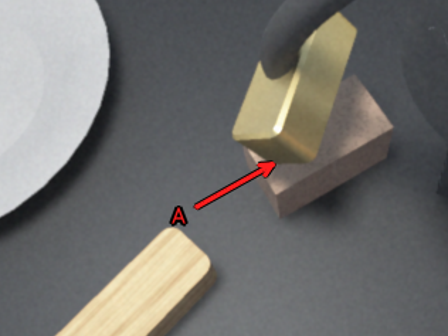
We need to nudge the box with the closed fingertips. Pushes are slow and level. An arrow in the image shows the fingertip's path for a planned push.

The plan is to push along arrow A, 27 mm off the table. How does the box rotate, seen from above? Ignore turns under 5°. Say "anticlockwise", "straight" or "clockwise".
straight
